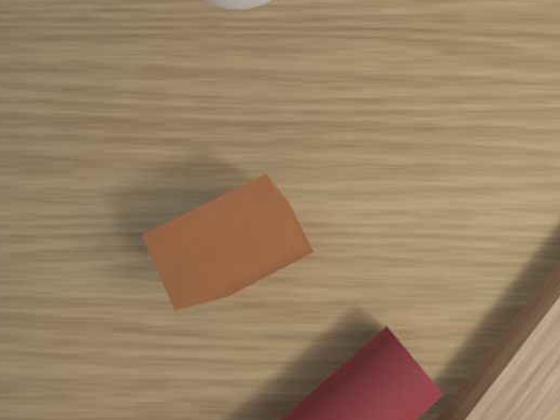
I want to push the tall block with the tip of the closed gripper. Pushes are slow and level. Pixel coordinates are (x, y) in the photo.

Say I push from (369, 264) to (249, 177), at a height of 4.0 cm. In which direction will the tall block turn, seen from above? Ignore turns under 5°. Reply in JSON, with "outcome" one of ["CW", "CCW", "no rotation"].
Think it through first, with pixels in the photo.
In the photo, it goes mostly left.
The center of mass is at (243, 245). Projected to the push's height, it's at (239, 244).
The push's line passes above the center of mass.
Pushing left, above the center of mass, turns it counterclockwise.
Answer: {"outcome": "CCW"}
